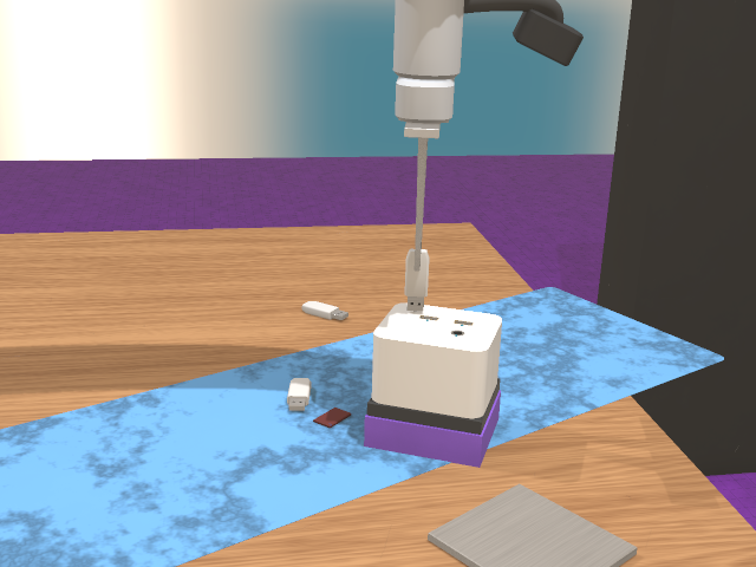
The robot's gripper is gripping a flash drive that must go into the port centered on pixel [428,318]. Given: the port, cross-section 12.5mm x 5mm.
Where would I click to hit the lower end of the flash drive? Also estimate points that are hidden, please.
(415, 310)
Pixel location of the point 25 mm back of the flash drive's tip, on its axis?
(416, 277)
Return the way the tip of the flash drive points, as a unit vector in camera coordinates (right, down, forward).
[-0.03, 0.94, 0.35]
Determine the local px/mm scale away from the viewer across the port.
0.5
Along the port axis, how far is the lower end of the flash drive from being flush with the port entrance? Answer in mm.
2 mm
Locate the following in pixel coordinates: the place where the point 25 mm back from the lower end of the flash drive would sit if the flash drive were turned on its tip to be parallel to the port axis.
(416, 277)
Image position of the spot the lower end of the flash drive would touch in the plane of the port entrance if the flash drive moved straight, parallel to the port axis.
(415, 313)
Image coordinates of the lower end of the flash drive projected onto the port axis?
(429, 314)
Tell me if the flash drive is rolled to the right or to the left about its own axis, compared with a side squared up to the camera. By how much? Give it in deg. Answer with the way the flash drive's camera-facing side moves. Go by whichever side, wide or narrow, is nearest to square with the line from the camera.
Unclear from this view: probably between 23° left and 11° right. A closer look or another angle would help.
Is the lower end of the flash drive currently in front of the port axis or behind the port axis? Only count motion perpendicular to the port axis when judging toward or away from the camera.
behind
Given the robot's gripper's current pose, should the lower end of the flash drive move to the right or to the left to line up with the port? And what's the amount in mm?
right, 10 mm
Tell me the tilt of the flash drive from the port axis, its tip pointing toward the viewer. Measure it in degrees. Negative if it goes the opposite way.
0
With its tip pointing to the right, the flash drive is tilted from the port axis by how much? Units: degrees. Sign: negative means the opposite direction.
0
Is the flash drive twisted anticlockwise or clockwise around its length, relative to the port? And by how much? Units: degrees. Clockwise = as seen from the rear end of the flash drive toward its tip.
Hard to tell from this view: somewhere between 7° clockwise and 27° anticlockwise. A closer look or another angle would help.
